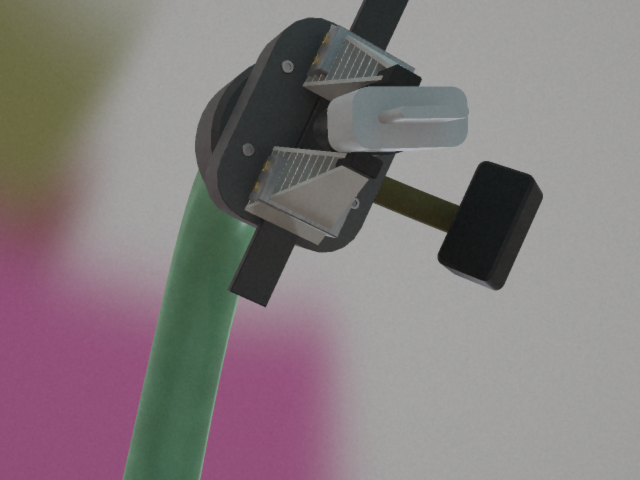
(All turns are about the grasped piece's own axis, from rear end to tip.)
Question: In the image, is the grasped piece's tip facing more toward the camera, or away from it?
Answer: toward
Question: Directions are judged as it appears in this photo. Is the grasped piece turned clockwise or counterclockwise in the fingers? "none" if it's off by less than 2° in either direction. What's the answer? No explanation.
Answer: counterclockwise
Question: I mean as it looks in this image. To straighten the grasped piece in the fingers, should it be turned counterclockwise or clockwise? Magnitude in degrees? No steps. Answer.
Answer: clockwise, 28°
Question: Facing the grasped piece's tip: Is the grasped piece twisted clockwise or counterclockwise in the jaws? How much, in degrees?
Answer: counterclockwise, 28°
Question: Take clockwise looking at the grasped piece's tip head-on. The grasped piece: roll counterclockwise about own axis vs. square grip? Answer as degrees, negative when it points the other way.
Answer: 28
